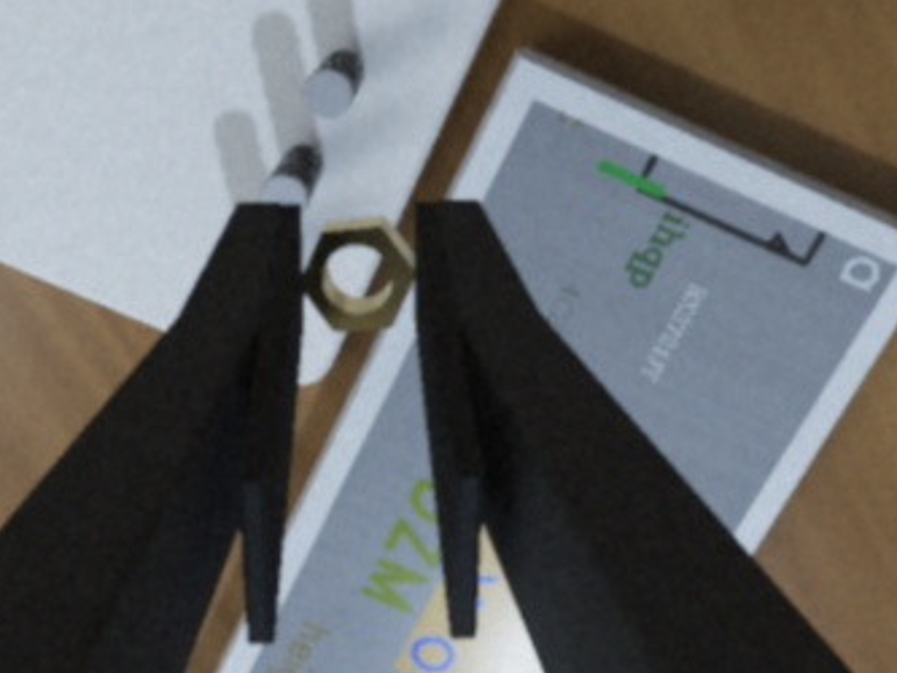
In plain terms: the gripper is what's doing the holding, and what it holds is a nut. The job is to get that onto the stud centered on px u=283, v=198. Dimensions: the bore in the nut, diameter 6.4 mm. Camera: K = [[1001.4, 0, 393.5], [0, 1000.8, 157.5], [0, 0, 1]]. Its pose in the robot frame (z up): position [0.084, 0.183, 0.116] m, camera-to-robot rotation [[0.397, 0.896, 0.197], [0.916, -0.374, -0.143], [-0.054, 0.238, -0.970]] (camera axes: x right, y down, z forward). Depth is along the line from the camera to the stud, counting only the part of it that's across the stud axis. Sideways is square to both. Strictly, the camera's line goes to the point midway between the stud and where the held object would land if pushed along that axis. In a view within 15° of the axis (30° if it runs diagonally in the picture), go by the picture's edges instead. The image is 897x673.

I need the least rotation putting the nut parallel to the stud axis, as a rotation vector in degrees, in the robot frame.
[2, 5, 0]
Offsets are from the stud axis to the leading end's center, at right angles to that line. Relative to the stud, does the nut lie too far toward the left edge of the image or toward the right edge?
It lies too far toward the right edge.
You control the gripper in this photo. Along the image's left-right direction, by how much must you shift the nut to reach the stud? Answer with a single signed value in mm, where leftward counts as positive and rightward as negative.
+10 mm
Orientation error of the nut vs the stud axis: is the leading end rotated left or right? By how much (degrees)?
Right, 2 degrees
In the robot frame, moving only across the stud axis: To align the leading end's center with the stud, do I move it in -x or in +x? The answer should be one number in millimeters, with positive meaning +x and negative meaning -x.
-5
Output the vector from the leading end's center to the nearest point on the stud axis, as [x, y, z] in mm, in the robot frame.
[-4.9, -9.9, 0.0]
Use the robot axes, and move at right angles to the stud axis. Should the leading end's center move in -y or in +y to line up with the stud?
-y
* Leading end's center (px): (361,266)
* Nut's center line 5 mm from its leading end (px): (357,279)
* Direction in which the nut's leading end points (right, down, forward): [0.05, -0.14, 0.99]
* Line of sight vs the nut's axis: 15 degrees
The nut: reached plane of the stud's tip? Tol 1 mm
No
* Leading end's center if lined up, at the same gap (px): (248,258)
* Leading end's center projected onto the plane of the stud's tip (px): (377,204)
